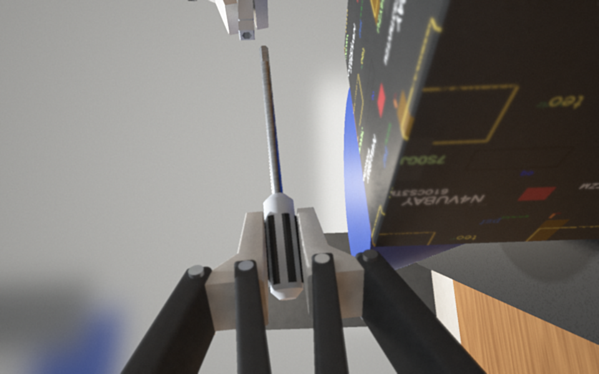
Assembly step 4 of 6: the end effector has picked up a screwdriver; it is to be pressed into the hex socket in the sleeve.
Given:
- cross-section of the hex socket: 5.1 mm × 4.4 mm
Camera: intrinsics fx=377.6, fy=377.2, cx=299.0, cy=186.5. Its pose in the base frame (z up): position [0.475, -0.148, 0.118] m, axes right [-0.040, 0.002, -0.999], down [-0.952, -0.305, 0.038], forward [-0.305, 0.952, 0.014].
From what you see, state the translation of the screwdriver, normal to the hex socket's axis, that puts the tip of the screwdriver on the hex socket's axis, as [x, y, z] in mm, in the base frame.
[-1.5, 1.1, 8.2]

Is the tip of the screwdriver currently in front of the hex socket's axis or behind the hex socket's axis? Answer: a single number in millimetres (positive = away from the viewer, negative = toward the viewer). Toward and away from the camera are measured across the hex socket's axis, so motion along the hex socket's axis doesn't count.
-3

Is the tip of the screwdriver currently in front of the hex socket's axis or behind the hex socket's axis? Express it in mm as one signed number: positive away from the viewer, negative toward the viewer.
-3

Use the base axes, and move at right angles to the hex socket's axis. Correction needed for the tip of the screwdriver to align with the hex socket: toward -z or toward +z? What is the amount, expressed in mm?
+z, 8 mm

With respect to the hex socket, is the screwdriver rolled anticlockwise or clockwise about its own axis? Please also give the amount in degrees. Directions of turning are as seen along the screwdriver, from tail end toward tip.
Hard to tell from this view: somewhere between 7 deg clockwise and 28 deg anticlockwise. I'd look again from closer, or from another side.

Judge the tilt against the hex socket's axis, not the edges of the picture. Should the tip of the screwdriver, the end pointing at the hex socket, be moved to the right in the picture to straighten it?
Yes

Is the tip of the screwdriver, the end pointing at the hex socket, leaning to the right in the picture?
No

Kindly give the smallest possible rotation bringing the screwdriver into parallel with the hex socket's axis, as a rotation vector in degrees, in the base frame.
[-1, 1, 0]
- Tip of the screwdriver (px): (263, 48)
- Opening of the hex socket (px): (246, 35)
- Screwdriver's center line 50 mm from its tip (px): (272, 135)
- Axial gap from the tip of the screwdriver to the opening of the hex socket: 11 mm
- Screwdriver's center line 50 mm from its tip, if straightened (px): (268, 136)
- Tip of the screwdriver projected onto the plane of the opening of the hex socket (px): (262, 31)
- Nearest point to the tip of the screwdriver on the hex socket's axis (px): (247, 51)
